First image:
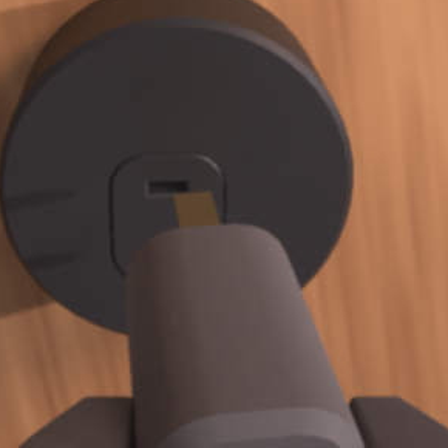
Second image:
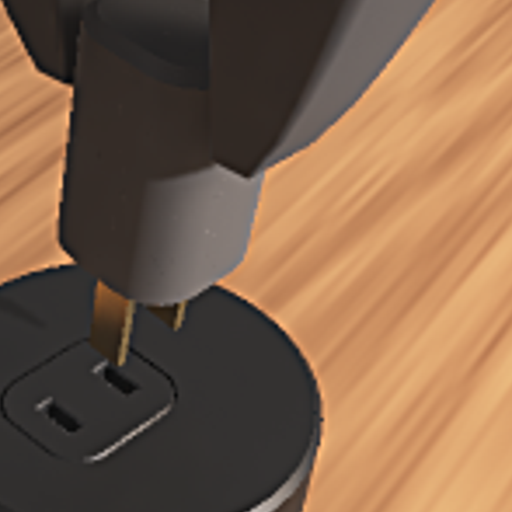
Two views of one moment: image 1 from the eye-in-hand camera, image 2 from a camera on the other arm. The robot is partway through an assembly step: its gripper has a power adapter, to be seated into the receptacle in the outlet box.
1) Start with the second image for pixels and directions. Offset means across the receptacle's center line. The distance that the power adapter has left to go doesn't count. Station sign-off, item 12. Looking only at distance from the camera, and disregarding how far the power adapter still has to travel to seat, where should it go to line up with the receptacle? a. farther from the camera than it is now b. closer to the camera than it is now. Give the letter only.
b
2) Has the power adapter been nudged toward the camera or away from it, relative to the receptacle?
Away from it
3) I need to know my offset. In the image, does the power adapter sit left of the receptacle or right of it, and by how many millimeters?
Right of it, 6.3 mm
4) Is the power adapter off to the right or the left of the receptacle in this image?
The right
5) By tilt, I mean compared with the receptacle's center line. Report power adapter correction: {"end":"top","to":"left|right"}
{"end":"top","to":"left"}
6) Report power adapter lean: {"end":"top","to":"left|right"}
{"end":"top","to":"right"}
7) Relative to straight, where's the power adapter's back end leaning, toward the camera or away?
It's leaning toward the camera.
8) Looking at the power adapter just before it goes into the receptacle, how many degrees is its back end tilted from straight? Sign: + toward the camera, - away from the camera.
+3°
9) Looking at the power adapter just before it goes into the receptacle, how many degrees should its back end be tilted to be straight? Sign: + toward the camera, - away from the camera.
-3°
